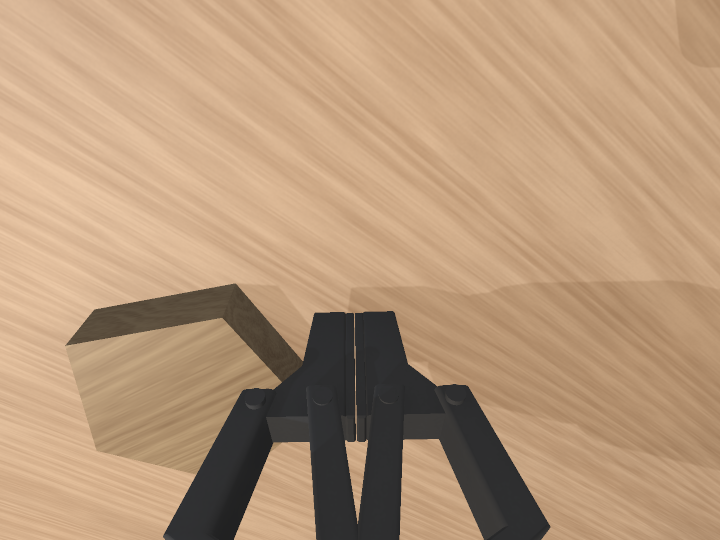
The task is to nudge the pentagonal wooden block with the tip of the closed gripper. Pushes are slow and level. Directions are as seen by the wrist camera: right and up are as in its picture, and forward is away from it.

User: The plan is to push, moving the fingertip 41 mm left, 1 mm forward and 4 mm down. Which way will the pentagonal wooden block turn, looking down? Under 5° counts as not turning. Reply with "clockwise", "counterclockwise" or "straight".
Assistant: counterclockwise
